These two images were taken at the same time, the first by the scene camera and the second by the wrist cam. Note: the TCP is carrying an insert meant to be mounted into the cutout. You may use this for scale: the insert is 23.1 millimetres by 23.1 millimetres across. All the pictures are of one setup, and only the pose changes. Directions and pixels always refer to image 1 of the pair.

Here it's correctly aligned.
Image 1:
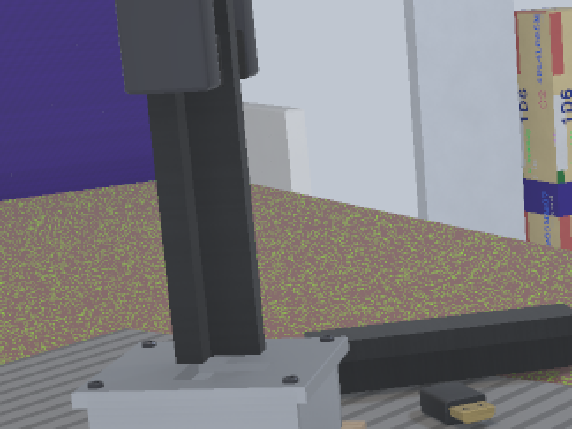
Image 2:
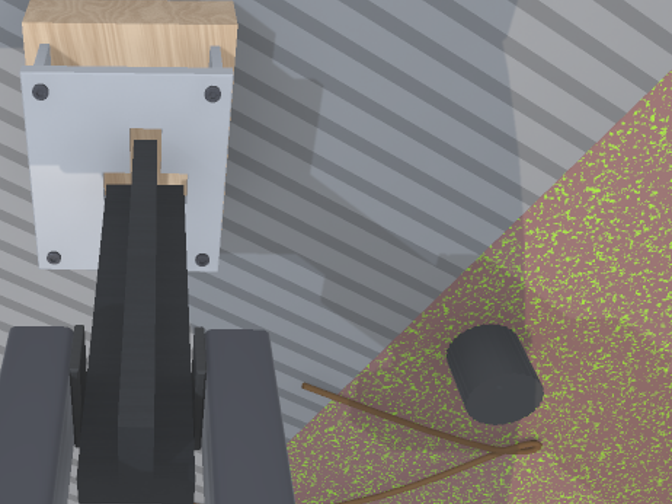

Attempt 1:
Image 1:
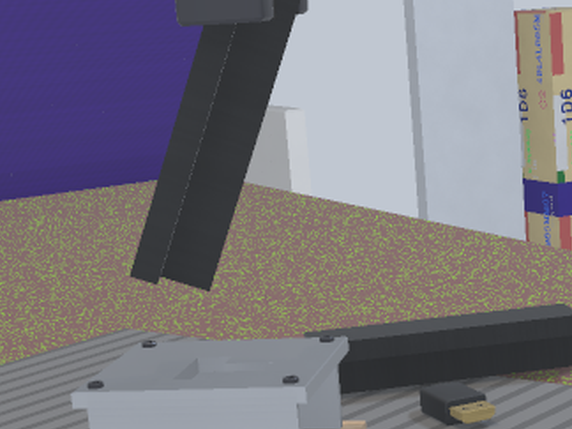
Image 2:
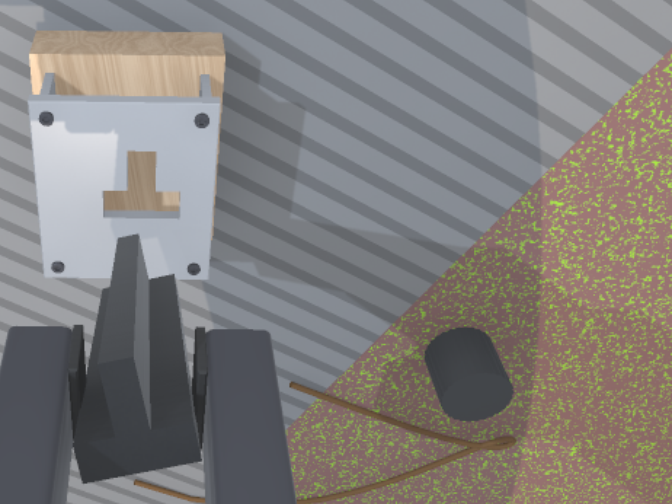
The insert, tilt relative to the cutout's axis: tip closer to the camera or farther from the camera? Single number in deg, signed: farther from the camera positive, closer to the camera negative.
8.2

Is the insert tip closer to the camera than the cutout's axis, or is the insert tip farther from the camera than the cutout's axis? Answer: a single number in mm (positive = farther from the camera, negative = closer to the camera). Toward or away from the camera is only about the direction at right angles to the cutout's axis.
5

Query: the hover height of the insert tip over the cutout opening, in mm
28

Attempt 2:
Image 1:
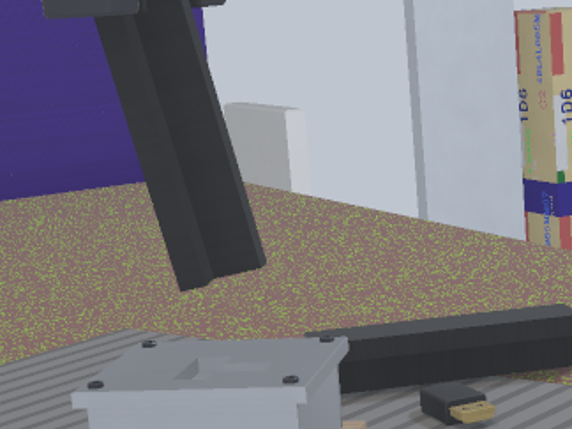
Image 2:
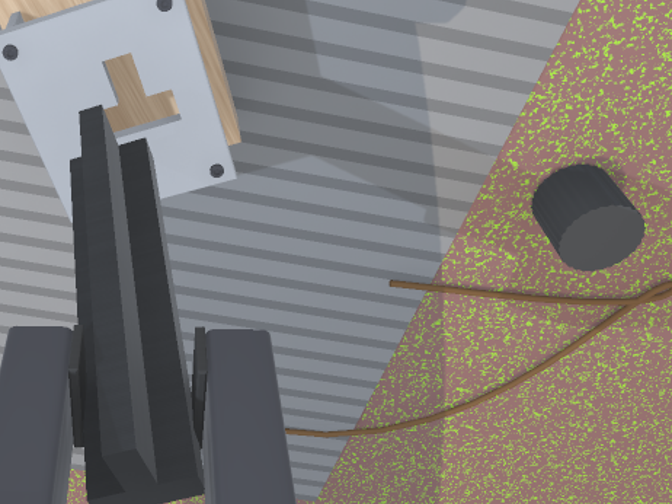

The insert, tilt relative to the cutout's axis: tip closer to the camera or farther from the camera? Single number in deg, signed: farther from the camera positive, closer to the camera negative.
0.0

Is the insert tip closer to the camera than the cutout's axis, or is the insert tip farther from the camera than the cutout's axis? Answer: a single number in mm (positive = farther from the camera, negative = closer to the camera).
6

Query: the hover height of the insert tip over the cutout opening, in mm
27
